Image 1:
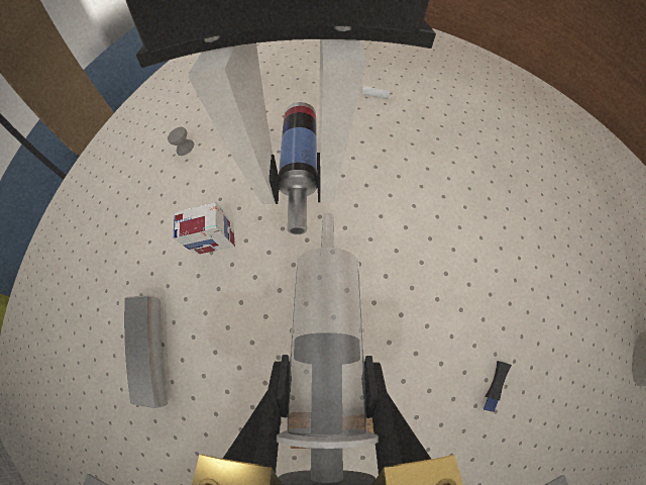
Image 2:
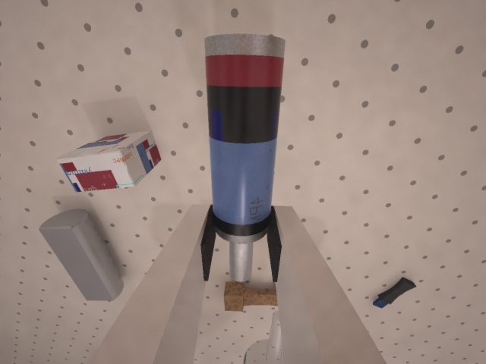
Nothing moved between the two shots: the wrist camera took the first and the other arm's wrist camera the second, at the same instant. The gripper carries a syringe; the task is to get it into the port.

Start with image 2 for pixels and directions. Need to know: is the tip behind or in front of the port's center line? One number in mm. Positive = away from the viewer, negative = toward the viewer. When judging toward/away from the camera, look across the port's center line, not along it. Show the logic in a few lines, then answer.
Image 2: tip at [279, 315], port at [240, 273]
Image 1: tip at [328, 216], port at [297, 230]
Let g be the gap along the axis, d the offset away from image 2's camera, and s the offset to the right in image 2
s ≈ 16.7 mm
In image 2 it looks 14.4 mm out along the axis: 0.66 g - 0.74 d + 0.09 s = 14.4
In image 1 it looks -6.3 mm out along the axis: 0.9 g + 0.42 d - 0.09 s = -6.3
Solving: g = 2.0 mm, d = -15.7 mm
Answer: -15.7
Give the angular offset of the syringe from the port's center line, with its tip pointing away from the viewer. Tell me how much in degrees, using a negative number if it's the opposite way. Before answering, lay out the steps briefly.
Tip at [279, 315]
20 mm back along its center line: [273, 358]
If it were straight, that would be at [274, 346]
The difference has a component of 12.8 px toward the viewer
At about 2.8 px/mm, that's 12.8 / 2.8 = 4.6 mm
Its rear end leans asin(4.6 / 20) = 13° that way, so its tip points away from the viewer
Answer: +13
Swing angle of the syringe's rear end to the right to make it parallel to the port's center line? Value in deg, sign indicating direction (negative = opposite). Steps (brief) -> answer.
Tip at [279, 315]
20 mm back along its center line: [273, 358]
If it were straight, that would be at [274, 346]
The difference has a component of 1.4 px to the left
At about 2.53 px/mm, that's 1.4 / 2.53 = 0.6 mm
Its rear end leans asin(0.6 / 20) = 2° that way, so its tip points to the right
Answer: +2
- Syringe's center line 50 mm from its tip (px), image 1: [327, 332]
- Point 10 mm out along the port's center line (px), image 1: [297, 250]
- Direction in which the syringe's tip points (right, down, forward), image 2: [0.07, -0.97, -0.23]
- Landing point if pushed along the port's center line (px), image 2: [279, 312]
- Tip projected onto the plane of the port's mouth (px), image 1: [328, 212]
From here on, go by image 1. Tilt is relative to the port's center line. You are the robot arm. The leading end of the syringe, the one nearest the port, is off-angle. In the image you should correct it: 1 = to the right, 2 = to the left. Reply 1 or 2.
2
